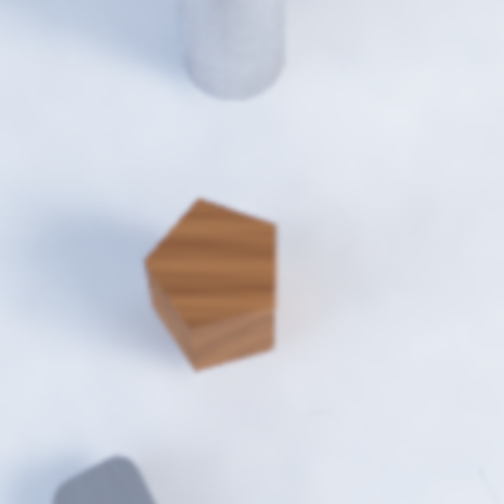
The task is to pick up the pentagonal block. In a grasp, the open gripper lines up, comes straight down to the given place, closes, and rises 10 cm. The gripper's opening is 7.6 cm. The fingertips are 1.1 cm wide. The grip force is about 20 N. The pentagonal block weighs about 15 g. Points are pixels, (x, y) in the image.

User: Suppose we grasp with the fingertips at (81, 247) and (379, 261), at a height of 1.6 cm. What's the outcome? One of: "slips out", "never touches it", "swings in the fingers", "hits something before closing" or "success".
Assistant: success
